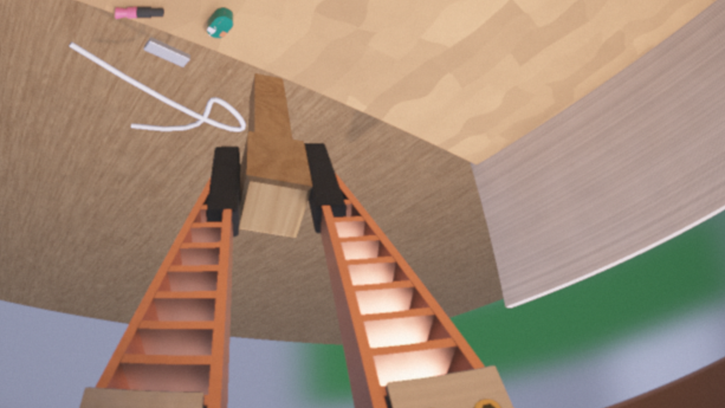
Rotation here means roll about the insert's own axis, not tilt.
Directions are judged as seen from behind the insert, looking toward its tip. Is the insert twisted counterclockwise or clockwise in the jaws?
clockwise

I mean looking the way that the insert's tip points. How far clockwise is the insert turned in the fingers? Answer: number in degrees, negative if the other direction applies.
13.2

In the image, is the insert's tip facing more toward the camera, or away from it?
away
